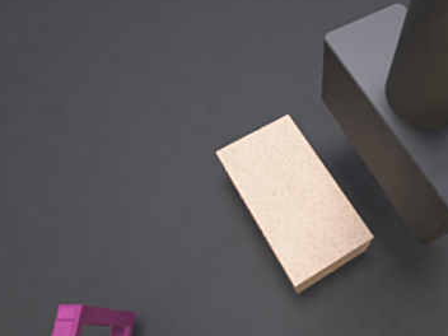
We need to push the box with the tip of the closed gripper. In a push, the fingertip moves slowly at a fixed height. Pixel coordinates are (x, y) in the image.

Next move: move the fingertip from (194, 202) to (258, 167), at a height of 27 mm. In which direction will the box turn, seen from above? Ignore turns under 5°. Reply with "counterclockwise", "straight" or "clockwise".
clockwise
